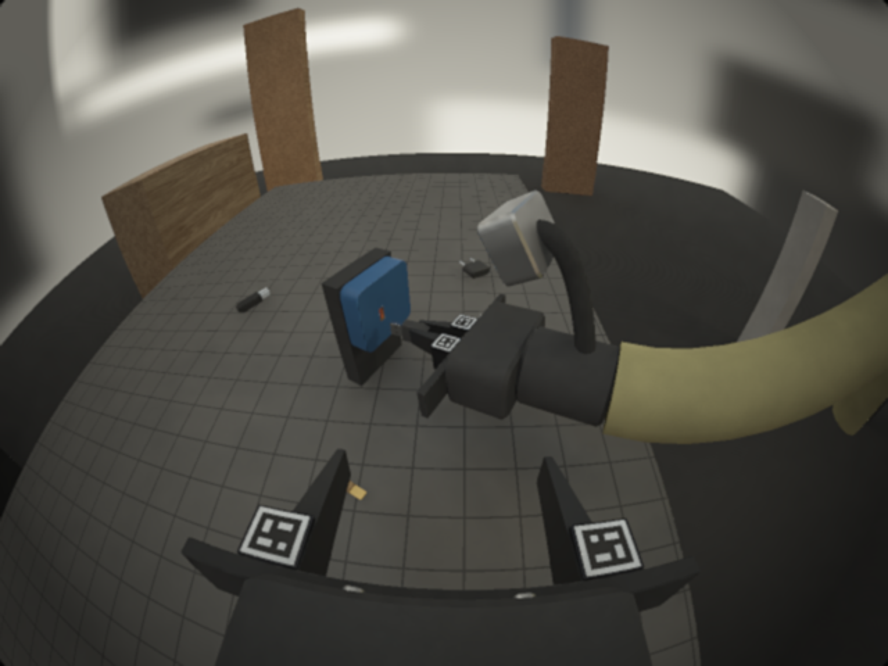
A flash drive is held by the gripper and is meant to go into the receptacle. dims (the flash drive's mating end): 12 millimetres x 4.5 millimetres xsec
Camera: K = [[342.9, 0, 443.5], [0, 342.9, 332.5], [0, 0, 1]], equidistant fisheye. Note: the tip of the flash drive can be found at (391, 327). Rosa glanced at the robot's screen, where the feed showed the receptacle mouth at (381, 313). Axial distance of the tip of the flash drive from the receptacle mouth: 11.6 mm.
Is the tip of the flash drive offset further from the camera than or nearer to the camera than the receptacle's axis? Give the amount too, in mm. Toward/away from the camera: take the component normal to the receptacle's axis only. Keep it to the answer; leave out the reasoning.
Further, 3.6 mm

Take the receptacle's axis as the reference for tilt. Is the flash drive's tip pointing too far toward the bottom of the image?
Yes

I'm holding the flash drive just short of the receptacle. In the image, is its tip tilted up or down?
Down

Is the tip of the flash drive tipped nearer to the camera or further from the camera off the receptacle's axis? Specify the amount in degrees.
Hard to tell from this view: somewhere between 23.0° nearer and 5.0° further. I'd look again from closer, or from another side.

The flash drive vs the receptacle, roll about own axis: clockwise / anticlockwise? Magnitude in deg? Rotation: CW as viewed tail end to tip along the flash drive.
Unclear from this view: somewhere between 31.0° clockwise and 11.0° anticlockwise. A closer look or another angle would help.

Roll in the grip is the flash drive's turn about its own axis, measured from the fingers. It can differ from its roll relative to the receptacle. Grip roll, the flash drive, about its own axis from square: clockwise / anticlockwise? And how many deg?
Can't tell exactly from this view: somewhere between 21.0° clockwise and 21.0° anticlockwise. A closer look or another angle would help.
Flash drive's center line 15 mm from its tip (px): (407, 330)
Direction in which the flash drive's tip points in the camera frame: [-0.94, -0.21, 0.27]
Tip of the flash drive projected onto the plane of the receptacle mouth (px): (380, 322)
